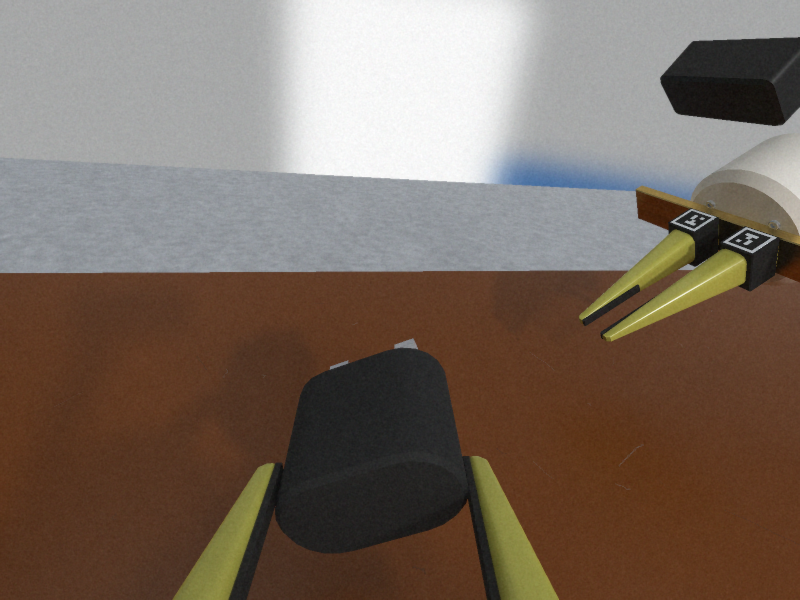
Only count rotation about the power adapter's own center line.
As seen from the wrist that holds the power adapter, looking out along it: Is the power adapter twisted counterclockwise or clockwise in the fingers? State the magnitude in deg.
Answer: 19 degrees counterclockwise

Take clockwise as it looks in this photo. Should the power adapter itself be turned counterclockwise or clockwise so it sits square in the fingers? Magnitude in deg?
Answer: 19 degrees clockwise

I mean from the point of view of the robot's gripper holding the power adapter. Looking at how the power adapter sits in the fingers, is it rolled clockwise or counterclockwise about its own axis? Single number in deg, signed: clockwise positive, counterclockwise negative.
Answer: -19

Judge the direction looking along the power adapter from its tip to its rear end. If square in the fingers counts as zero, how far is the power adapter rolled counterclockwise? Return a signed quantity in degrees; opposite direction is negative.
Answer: -19
